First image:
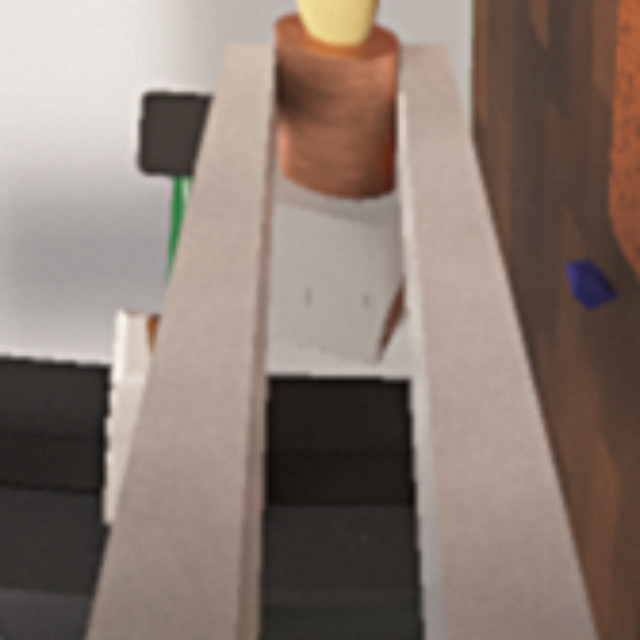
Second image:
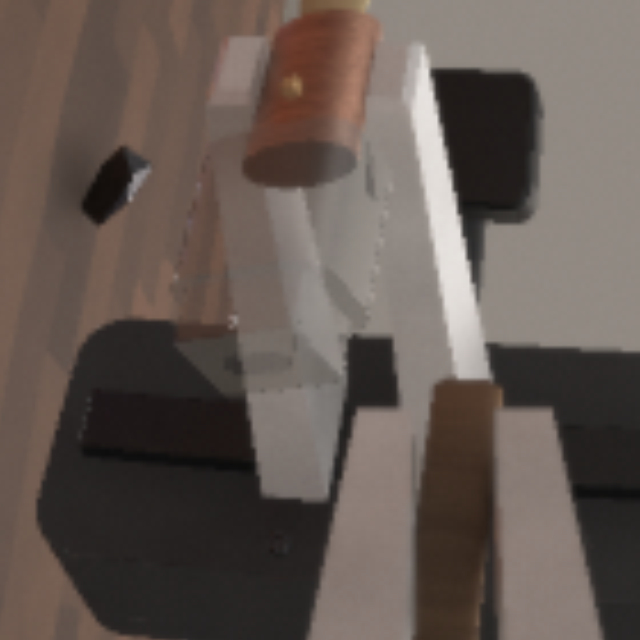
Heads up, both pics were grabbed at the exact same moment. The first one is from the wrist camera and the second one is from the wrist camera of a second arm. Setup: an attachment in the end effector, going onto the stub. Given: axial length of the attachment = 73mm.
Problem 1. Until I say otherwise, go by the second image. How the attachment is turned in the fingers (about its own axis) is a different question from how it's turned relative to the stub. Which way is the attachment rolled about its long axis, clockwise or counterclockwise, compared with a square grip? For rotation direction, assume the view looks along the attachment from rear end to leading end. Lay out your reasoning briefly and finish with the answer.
Across its leading end, its midline runs from [196, 371] to [319, 355]
Square in the fingers, that would run from [188, 358] to [326, 369]
So it's rolled about 20° clockwise
=> clockwise
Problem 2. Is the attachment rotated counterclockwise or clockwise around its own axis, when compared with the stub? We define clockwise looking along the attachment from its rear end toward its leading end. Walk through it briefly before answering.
Across its leading end, its midline runs from [196, 371] to [319, 355]
Matched to the stub, that would run from [188, 358] to [326, 369]
So it's rolled about 20° clockwise
=> clockwise
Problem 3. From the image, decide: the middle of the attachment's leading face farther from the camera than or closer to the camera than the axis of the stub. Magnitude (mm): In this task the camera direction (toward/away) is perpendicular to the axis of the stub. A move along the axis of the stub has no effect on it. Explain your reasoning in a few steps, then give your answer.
The second image: leading end at [256, 363], stub at [468, 383]
The first image: leading end at [338, 323], stub at [171, 319]
Let g be the gap along the axis, d the offset away from the second image's camera, and s the offset to the right in the second image
s ≈ -25.5 mm
In the second image it looks -0.8 mm out along the axis: 0.85 g - 0.52 d - 0.04 s = -0.8
In the first image it looks -3.8 mm out along the axis: 0.66 g - 0.75 d = -3.8
Solving: g = 2.1 mm, d = 6.9 mm
=> 6.9 mm farther
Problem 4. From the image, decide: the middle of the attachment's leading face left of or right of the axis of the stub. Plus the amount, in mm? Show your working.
Leading end at [256, 363], stub at [468, 383]
Gap along the axis ≈ 1.9 mm
Pushed straight on, it lands at [254, 376]
Its miss has a component of 213.1 px left
Scale that way ≈ 8.35 px/mm
Offset = 213.1 / 8.35 = 25.5 mm
=> 25.5 mm left
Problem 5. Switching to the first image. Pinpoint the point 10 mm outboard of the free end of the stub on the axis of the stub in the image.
[165, 277]
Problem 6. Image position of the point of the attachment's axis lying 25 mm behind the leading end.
[337, 207]
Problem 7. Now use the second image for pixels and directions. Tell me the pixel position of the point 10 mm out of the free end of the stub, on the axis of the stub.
[476, 314]
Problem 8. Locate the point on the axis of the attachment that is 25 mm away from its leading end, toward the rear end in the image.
[290, 202]
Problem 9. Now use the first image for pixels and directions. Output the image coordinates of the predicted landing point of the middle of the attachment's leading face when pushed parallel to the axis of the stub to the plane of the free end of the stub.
[338, 331]
